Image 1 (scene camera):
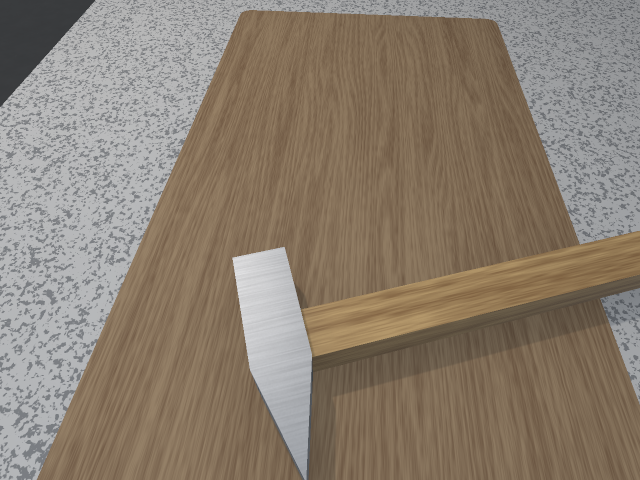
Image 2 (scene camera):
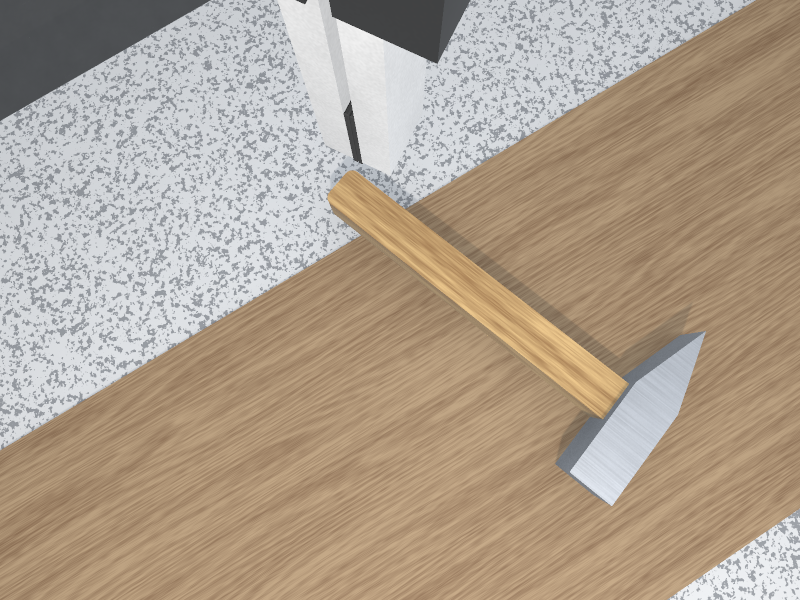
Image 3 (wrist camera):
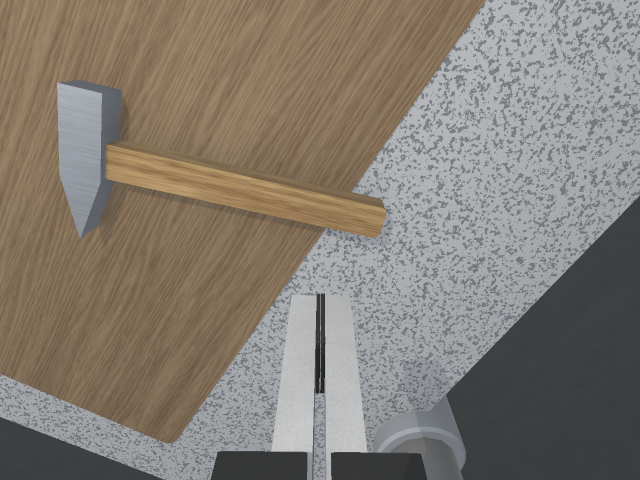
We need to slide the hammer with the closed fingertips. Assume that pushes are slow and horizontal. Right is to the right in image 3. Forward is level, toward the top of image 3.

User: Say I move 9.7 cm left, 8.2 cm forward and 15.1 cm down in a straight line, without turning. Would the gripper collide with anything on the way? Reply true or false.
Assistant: false
